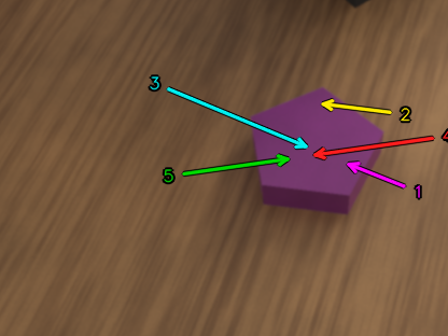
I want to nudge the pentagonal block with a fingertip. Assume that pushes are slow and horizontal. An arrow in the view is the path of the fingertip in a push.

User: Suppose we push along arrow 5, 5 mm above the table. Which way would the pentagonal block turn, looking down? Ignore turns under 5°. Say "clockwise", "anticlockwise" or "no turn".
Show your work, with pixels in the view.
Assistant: The push goes from (183, 173) to (287, 159).
In the view, it goes mostly right.
The center of mass is at (313, 151).
The push's line passes through the center of mass.
Pushing right, through the center of mass, slides it with almost no turn.
Answer: no turn
